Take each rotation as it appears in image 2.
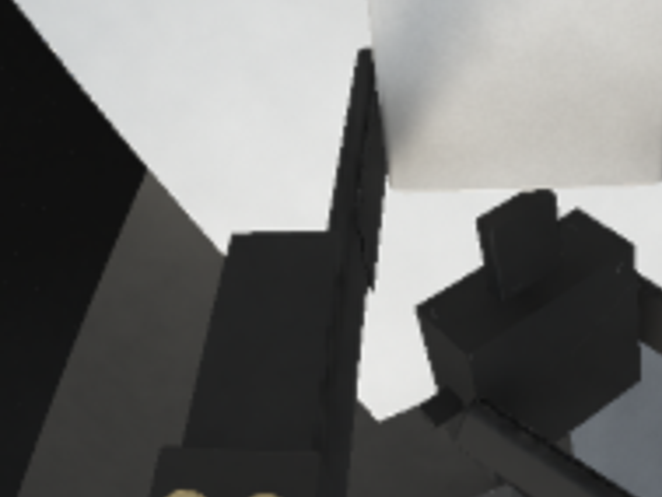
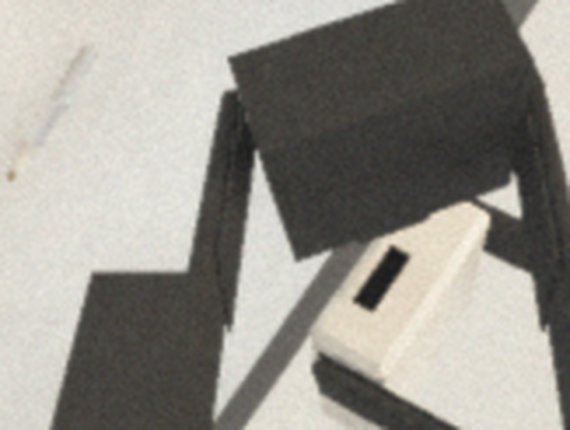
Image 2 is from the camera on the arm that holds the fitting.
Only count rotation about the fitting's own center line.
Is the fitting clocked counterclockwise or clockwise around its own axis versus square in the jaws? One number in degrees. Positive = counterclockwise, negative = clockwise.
20
